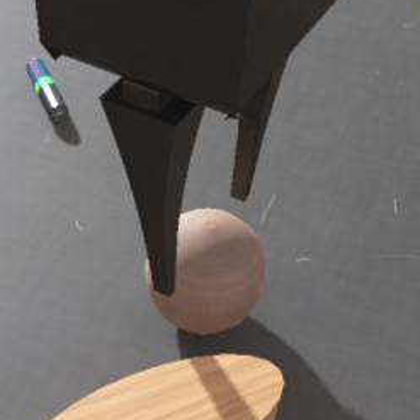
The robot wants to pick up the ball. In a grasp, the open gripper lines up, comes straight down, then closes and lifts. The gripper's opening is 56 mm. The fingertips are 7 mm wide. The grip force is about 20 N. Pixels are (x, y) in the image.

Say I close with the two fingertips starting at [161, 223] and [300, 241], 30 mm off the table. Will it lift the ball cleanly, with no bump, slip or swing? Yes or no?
No
